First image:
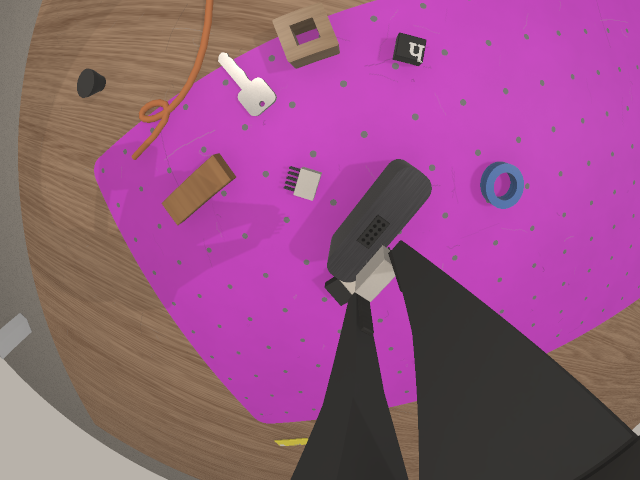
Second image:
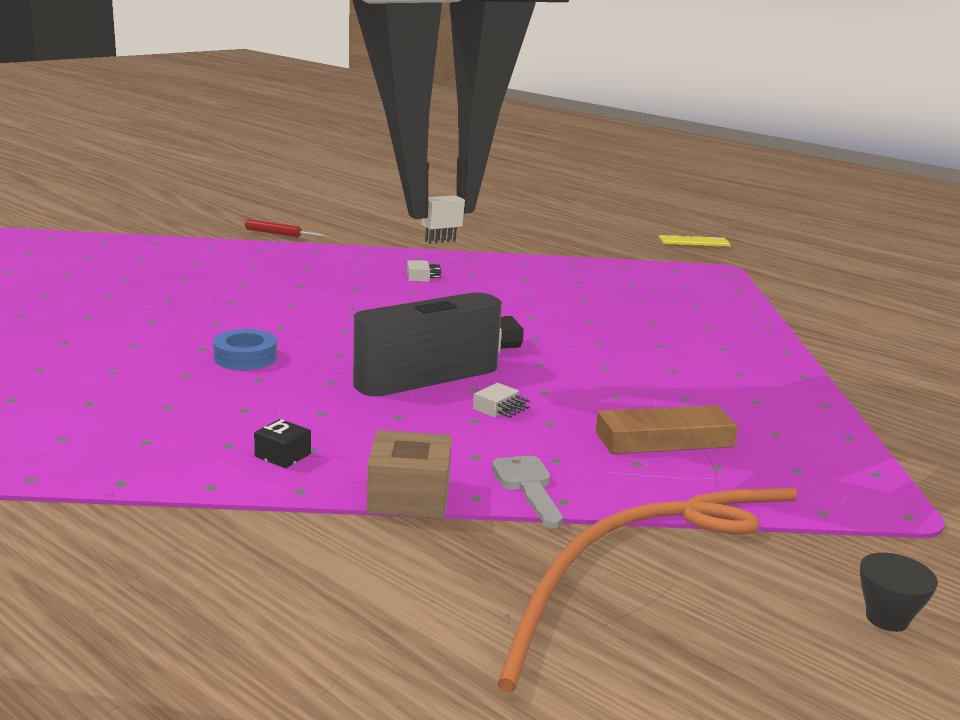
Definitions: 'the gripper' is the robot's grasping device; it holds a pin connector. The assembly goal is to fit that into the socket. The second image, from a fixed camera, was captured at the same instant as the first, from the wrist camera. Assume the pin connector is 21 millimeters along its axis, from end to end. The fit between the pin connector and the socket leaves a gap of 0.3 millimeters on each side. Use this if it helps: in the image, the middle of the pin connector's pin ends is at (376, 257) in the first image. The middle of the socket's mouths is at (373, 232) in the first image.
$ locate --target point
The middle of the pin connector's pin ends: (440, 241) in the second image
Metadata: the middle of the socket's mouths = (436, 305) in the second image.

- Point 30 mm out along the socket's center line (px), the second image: (438, 247)

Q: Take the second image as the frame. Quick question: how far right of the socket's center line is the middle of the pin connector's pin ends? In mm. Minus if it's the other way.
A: 1
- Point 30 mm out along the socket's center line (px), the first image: (377, 256)
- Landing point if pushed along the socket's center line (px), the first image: (371, 230)
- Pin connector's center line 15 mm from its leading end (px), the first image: (376, 274)

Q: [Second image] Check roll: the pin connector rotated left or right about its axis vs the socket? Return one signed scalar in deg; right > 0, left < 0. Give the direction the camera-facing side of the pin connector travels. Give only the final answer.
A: 1

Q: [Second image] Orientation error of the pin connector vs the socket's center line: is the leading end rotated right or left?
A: Left

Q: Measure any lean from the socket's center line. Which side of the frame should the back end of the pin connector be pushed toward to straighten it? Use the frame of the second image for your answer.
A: Left
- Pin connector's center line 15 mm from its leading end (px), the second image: (443, 211)
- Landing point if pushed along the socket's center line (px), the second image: (437, 306)

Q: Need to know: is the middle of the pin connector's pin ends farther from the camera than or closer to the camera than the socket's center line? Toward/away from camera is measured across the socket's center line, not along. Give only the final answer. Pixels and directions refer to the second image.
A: Closer

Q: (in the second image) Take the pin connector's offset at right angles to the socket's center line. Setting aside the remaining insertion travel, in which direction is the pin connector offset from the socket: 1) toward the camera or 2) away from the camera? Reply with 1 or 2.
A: 1
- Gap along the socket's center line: 34 mm
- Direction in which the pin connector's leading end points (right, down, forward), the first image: [0.14, -0.38, 0.91]

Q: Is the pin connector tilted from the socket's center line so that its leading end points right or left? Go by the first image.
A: Right

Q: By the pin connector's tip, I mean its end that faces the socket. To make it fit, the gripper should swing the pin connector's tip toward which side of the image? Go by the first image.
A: Left
